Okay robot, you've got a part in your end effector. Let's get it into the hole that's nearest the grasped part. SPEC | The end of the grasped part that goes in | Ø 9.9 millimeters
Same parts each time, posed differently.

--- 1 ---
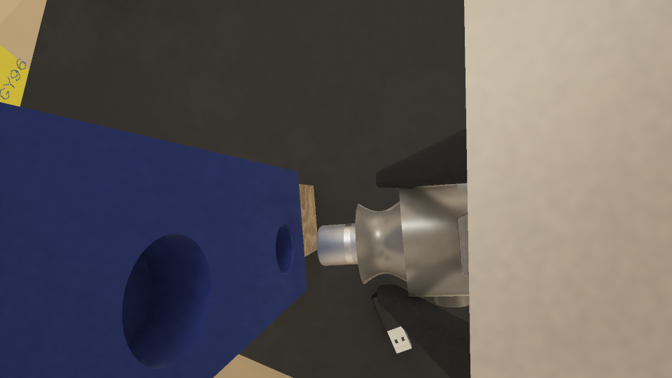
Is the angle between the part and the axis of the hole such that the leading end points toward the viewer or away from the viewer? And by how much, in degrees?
0°
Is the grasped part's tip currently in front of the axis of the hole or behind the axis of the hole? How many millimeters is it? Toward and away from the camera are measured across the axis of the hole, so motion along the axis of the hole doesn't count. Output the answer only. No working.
5.3 mm behind
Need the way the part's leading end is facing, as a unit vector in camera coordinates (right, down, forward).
[-0.97, 0.09, 0.20]
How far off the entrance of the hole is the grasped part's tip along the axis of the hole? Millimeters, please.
7.6 mm

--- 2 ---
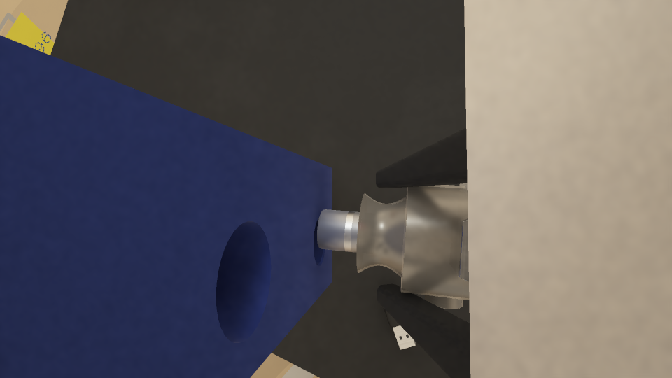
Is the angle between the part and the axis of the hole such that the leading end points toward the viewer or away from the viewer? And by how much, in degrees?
1° toward
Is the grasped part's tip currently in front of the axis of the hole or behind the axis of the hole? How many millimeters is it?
0.5 mm in front
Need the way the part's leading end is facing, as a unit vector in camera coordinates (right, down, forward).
[-0.98, -0.06, 0.19]
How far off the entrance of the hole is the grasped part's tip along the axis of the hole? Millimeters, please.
0.5 mm

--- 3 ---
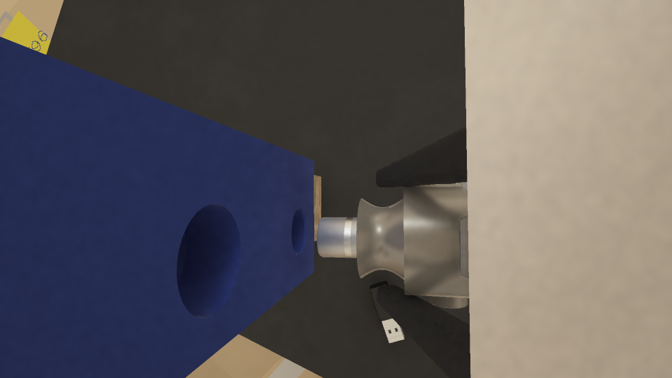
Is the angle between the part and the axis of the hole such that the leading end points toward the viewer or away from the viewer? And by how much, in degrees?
0°
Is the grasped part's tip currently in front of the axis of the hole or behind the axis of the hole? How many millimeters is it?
0.8 mm in front
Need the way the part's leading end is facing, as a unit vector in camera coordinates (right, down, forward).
[-0.98, 0.01, 0.20]
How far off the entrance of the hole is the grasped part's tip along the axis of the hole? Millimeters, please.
6.1 mm

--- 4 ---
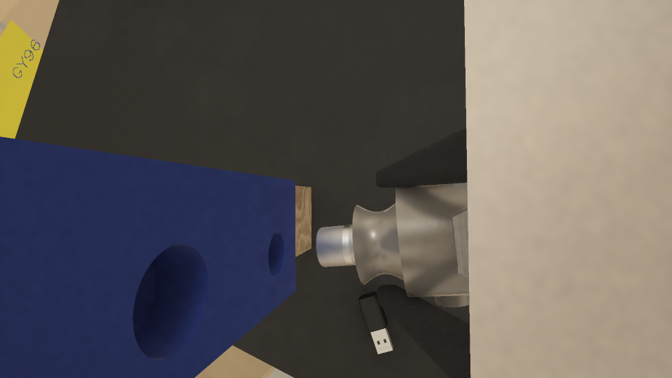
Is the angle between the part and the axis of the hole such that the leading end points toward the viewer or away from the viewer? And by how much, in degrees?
4° away
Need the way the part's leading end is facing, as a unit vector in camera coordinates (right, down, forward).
[-0.96, 0.12, 0.25]
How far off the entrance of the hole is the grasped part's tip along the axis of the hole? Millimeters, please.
11.8 mm

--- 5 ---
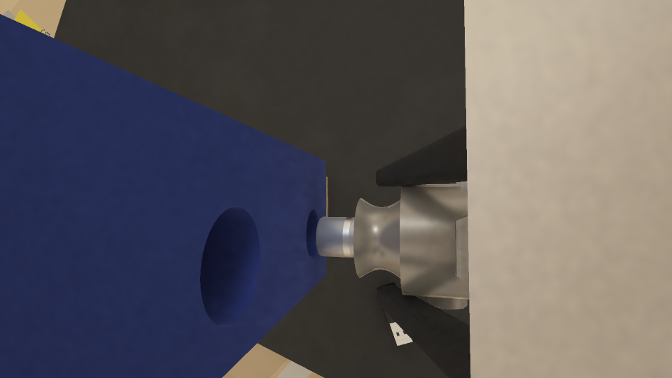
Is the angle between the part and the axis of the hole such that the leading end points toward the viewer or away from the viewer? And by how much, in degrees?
3° away
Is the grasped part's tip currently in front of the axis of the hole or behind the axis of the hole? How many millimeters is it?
1.3 mm behind
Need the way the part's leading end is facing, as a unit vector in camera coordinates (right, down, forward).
[-0.97, 0.01, 0.25]
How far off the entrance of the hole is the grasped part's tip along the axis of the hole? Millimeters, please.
1.9 mm
